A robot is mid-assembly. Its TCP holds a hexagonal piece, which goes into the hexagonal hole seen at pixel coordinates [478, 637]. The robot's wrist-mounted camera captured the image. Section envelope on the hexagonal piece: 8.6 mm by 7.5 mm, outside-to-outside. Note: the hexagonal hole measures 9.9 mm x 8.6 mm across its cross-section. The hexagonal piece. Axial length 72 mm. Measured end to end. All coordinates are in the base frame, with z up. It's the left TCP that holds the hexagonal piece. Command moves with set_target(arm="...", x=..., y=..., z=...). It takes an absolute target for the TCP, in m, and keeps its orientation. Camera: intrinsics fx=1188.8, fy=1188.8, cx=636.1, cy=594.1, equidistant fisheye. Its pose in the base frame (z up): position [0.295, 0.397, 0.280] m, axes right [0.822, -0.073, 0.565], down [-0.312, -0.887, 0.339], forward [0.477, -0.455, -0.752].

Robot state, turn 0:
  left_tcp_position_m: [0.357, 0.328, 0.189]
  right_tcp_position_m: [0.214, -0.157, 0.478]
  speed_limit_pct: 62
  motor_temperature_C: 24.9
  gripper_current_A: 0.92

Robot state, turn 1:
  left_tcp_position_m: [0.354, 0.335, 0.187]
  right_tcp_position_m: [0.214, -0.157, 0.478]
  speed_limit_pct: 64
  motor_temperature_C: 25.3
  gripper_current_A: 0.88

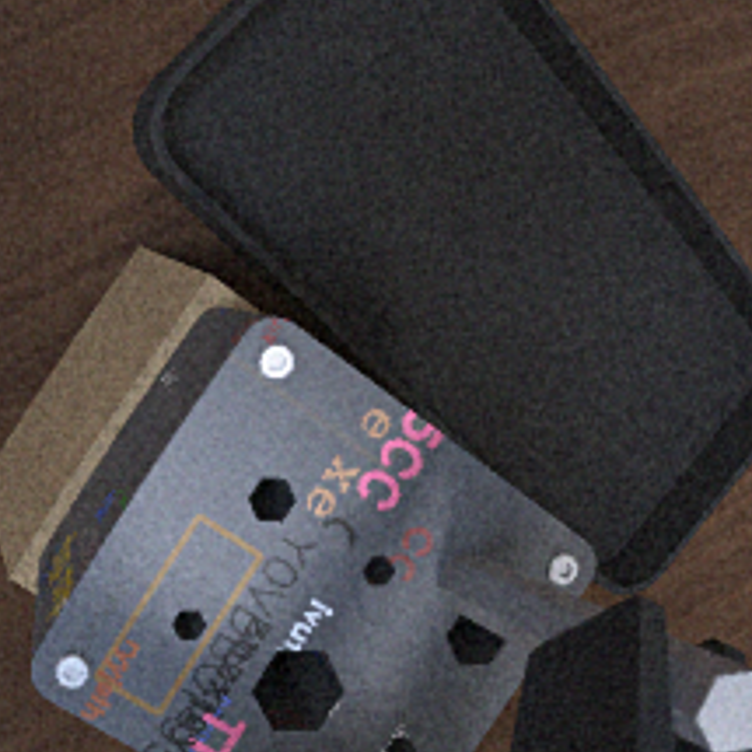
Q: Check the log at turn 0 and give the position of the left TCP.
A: [0.357, 0.328, 0.189]

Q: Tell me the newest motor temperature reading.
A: 25.3 C

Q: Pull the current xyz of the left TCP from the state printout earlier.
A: [0.354, 0.335, 0.187]

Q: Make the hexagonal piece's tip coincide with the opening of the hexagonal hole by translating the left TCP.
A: set_target(arm="left", x=0.355, y=0.326, z=0.188)
